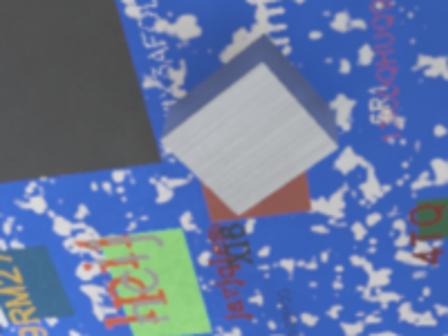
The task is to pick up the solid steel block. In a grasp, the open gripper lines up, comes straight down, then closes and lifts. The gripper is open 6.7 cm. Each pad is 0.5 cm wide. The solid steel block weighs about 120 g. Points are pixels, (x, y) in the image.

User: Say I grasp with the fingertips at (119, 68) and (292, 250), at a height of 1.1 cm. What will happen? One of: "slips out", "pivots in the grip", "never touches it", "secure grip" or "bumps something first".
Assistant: secure grip
